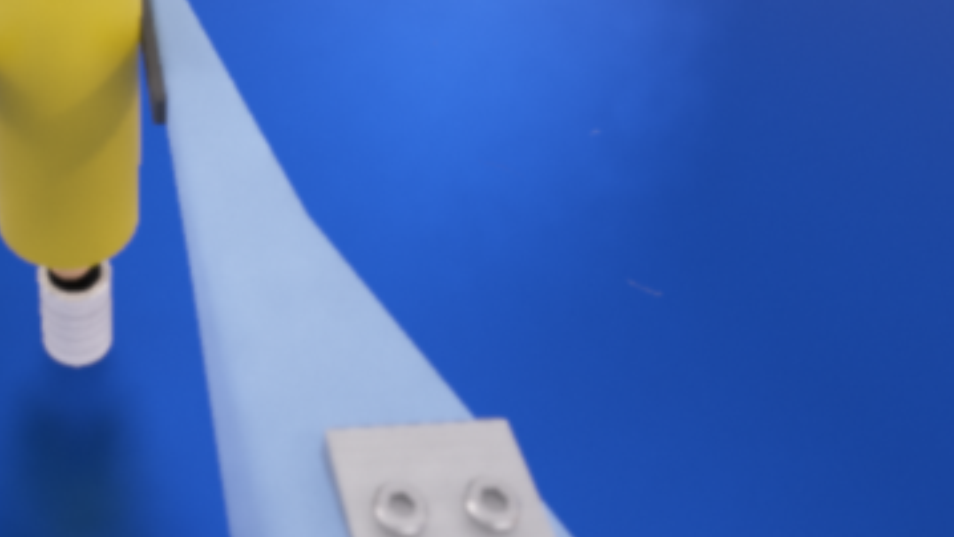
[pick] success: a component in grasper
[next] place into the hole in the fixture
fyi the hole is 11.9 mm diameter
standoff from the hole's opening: 0.9 mm
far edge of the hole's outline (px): [73, 248]

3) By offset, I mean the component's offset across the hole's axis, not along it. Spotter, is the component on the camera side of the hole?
No
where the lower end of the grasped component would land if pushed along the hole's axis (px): [70, 265]
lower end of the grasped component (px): [70, 262]
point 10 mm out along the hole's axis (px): [72, 238]
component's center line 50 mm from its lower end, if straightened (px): [60, 83]
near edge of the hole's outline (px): [75, 293]
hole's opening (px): [74, 270]
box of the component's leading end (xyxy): [51, 247, 89, 278]
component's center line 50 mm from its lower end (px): [60, 85]

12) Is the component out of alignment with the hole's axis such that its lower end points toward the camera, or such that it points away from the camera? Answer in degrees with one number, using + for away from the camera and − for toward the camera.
1
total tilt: 1°
